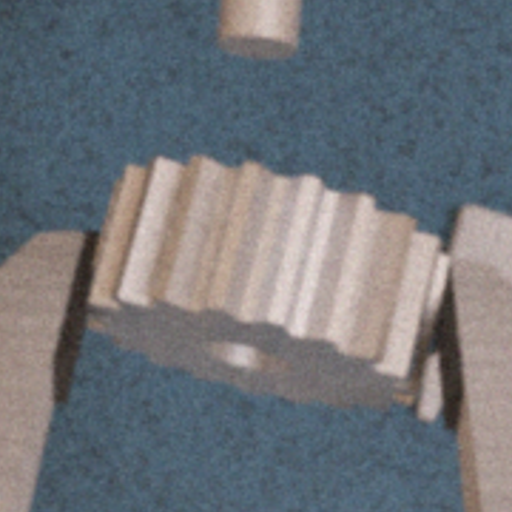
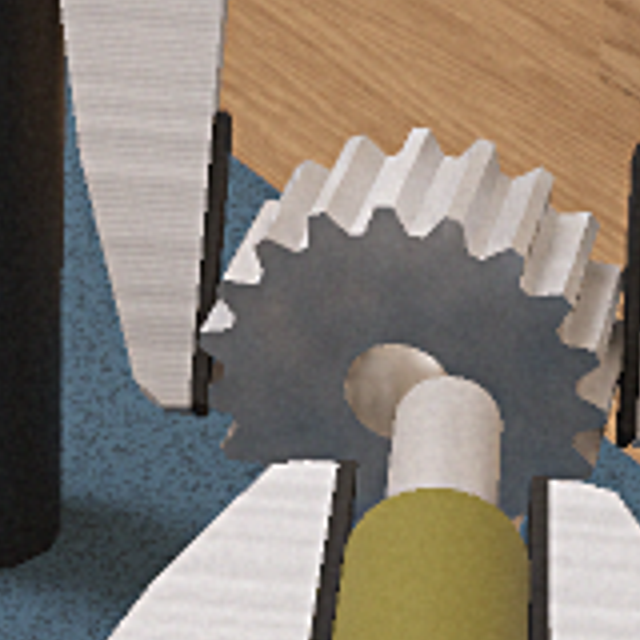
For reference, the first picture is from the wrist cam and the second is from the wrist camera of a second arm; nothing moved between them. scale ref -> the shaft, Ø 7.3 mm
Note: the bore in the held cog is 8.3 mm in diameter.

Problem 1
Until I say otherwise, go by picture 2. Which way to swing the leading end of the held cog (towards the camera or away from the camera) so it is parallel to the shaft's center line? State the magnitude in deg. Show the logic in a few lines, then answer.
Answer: Leading end at (399, 392)
10 mm back along its center line: (427, 326)
If it were straight, that would be at (406, 336)
The difference has a component of 12.5 px towards the camera
At about 11.7 px/mm, that's 12.5 / 11.7 = 1.1 mm
Its back end leans asin(1.1 / 10) = 6° that way, so its leading end points away from the camera
Final answer: towards, 6 degrees
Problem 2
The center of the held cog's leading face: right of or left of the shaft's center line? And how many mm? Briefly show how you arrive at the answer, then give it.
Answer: Leading end at (399, 392), shaft at (448, 424)
Gap along the axis ≈ 14.9 mm
Pushed straight on, it lands at (388, 487)
Its miss has a component of 53.3 px left
Scale that way ≈ 14.53 px/mm
Offset = 53.3 / 14.53 = 3.7 mm
Final answer: left, 3.7 mm
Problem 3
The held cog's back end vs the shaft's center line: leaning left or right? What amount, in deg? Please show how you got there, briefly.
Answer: Leading end at (399, 392)
10 mm back along its center line: (427, 326)
If it were straight, that would be at (406, 336)
The difference has a component of 19.8 px right
At about 12.91 px/mm, that's 19.8 / 12.91 = 1.5 mm
Its back end leans asin(1.5 / 10) = 9° that way, so its leading end points left
Final answer: right, 9 degrees
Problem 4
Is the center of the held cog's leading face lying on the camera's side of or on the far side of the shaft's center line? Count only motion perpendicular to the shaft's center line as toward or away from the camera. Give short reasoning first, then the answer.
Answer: Picture 2: leading end at (399, 392), shaft at (448, 424)
Picture 1: leading end at (283, 224), shaft at (256, 47)
Let g be the gap along the axis, d the offset away from picture 2's camera, and s the offset to the right in picture 2
s ≈ -3.7 mm
In picture 2 it looks 2.0 mm out along the axis: 0.45 g - 0.89 d - 0.02 s = 2.0
In picture 1 it looks 15.8 mm out along the axis: 0.96 g + 0.27 d + 0.01 s = 15.8
Solving: g = 15.0 mm, d = 5.4 mm
Final answer: far side
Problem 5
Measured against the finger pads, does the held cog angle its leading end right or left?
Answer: left
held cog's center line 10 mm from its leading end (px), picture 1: (256, 327)
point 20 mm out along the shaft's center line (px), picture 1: (236, 265)
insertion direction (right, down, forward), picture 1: [0.08, -0.98, 0.19]
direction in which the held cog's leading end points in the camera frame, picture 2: [-0.19, 0.53, -0.83]
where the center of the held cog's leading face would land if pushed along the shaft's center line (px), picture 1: (297, 66)
